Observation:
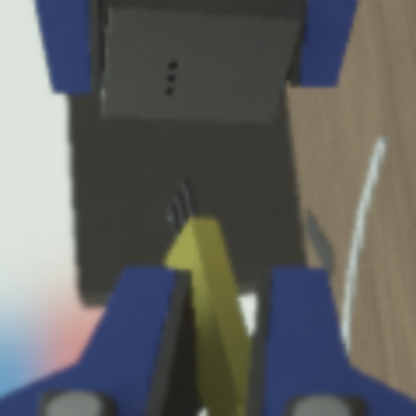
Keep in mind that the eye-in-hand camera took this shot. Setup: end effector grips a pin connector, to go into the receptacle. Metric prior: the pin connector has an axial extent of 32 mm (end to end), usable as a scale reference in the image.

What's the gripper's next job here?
Tilt the pin connector's tail end 9.3° to the left and 2.6° nearer to the camera, pivoting on its leading end. Turn it 13.9° anticlockwise, as seen from its tail end. Then guide it straight in.

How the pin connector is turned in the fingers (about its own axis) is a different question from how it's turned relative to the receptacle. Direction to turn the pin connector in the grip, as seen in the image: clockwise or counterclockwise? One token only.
counterclockwise

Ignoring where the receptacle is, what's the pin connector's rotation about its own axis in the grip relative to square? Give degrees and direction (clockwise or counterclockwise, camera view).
27.6° clockwise

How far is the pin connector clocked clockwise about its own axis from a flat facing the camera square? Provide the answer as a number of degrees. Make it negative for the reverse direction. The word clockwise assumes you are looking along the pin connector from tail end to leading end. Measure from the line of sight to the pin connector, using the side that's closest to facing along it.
28.9
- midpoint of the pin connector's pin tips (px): (178,193)
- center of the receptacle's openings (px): (172,78)
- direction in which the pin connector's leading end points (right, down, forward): [-0.27, -0.80, 0.54]
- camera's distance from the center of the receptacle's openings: 12.7 cm
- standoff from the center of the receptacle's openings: 20.8 mm
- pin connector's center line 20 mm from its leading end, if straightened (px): (186,331)
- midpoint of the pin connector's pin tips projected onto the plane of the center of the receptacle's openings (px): (172,78)
